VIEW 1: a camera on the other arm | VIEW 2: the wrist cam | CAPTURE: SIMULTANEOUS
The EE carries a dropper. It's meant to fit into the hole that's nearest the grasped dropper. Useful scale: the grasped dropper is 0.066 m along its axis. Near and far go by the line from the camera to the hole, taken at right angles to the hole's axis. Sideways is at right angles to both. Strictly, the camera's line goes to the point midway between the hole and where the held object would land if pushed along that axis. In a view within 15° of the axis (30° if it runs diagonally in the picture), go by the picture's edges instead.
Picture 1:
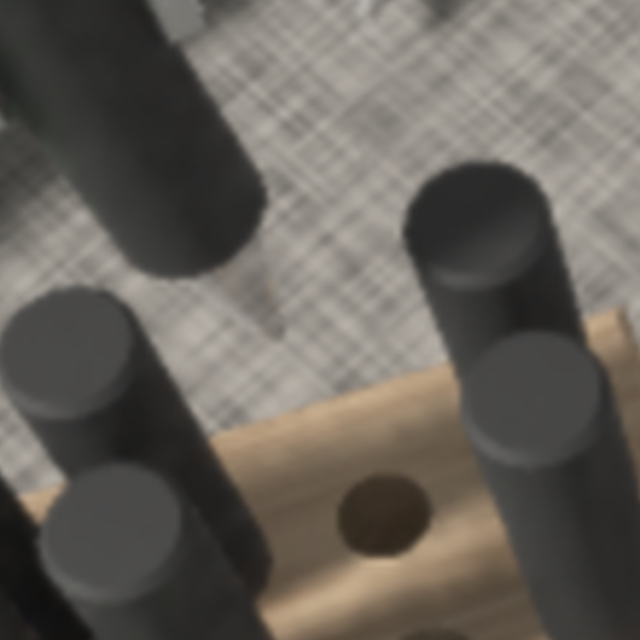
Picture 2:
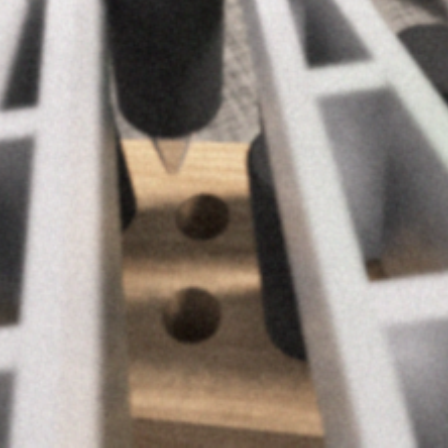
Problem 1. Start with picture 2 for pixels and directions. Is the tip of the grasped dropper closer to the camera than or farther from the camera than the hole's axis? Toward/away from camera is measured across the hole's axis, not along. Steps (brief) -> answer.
Picture 2: tip at (173,169), hole at (191,314)
Picture 1: tip at (275,334), hole at (384,516)
Let g be the gap along the axis, d the offset away from picture 2's camera, and s the offset to the right in picture 2
s ≈ 2.1 mm
In picture 2 it looks 20.3 mm out along the axis: 0.48 g + 0.88 d - 0.01 s = 20.3
In picture 1 it looks 20.0 mm out along the axis: 0.51 g - 0.85 d - 0.15 s = 20.0
Solving: g = 41.0 mm, d = 0.7 mm
So: farther

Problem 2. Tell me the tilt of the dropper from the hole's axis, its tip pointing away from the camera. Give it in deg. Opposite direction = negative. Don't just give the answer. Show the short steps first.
If it were straight, the dropper would be seen about 37° from end-on
It's seen about 31° from end-on
Its upper end leans 37 - 31 = 6° closer to the camera, so its tip points farther from the camera
So: +6

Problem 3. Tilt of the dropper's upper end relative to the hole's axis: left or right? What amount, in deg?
5° right

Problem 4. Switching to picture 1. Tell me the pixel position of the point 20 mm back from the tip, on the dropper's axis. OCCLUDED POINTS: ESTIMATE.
(188,209)

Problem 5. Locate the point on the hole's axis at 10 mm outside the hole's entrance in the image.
(363,472)

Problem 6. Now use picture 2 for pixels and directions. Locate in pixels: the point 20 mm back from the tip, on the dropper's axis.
(169,90)

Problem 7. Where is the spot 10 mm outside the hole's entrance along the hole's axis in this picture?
(184,285)

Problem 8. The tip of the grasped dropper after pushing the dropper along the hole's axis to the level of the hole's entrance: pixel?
(201,307)

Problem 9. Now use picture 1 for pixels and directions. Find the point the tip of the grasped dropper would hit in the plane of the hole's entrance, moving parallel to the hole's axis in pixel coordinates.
(372,531)
